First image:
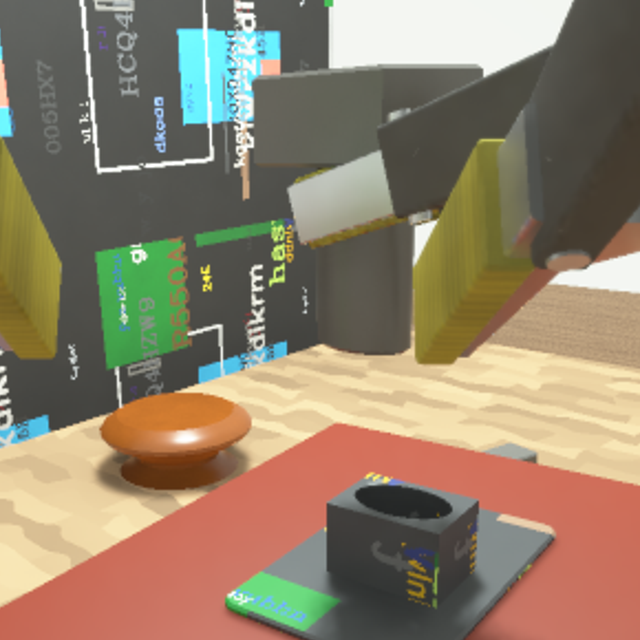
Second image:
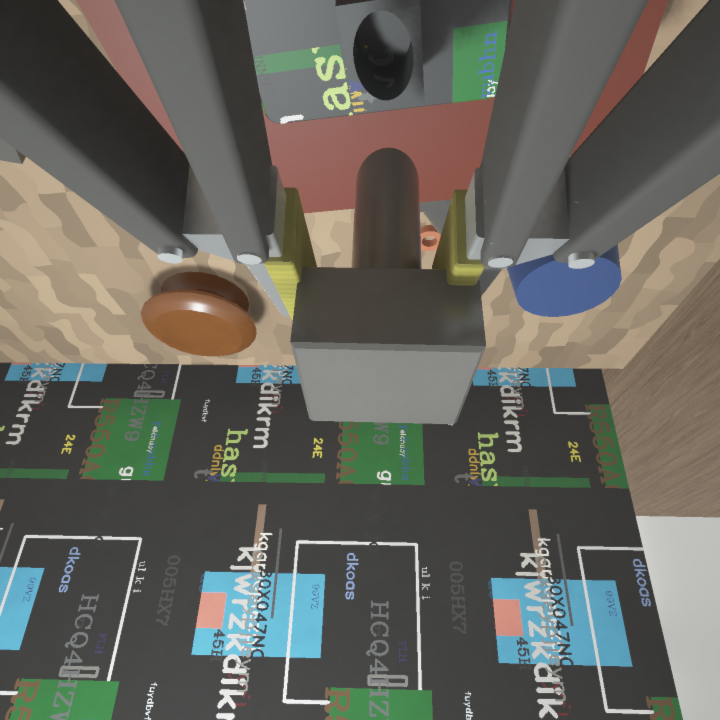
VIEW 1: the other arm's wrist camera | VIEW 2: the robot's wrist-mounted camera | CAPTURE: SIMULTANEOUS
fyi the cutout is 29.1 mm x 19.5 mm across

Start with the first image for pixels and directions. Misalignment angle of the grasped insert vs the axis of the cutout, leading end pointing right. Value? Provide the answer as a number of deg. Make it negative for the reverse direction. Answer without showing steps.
0

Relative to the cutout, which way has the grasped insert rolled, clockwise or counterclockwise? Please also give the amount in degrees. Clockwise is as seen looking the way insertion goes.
clockwise, 8°

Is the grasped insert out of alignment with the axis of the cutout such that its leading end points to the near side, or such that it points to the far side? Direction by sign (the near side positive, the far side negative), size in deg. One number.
0

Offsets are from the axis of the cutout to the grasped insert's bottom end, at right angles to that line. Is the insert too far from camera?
Yes

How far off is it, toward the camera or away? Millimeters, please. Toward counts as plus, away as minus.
-6.5 mm
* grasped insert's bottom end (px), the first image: (363, 345)
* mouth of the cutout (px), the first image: (402, 501)
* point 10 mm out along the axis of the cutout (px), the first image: (403, 468)
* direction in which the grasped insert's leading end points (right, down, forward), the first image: [0.05, 0.94, 0.34]
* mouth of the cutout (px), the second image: (383, 58)
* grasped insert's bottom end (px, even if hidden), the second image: (387, 185)
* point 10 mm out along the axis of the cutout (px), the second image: (383, 77)
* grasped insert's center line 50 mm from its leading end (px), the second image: (385, 321)
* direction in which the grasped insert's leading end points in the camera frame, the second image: [0.03, -0.87, 0.49]
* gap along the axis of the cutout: 43.8 mm
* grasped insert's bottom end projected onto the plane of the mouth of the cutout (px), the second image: (387, 96)
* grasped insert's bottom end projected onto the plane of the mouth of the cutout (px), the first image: (361, 490)
